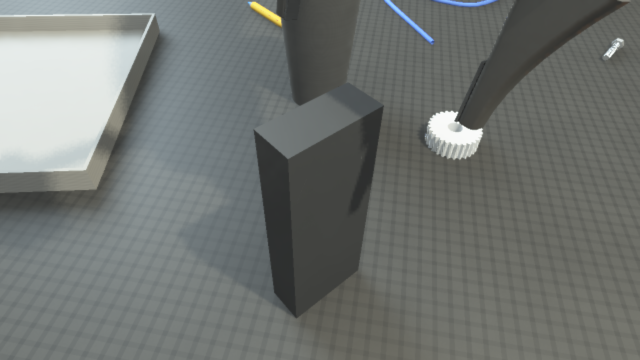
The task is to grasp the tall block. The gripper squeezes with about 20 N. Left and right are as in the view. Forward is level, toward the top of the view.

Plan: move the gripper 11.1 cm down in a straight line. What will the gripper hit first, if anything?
The tall block
